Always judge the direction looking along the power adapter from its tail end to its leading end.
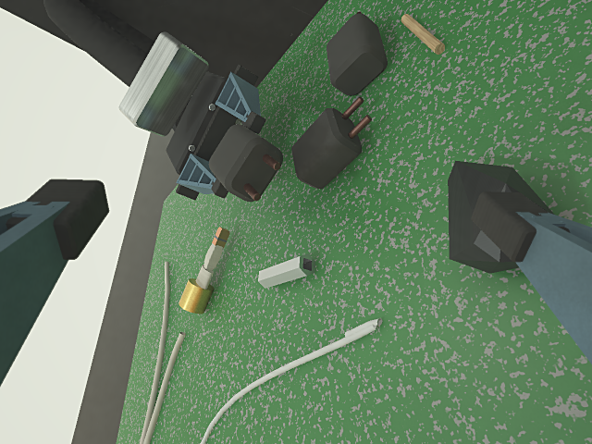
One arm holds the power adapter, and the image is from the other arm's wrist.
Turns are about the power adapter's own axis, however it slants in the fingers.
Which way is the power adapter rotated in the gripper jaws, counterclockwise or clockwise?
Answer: Counterclockwise
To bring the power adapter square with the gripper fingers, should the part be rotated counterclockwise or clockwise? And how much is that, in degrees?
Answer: Clockwise, 5°
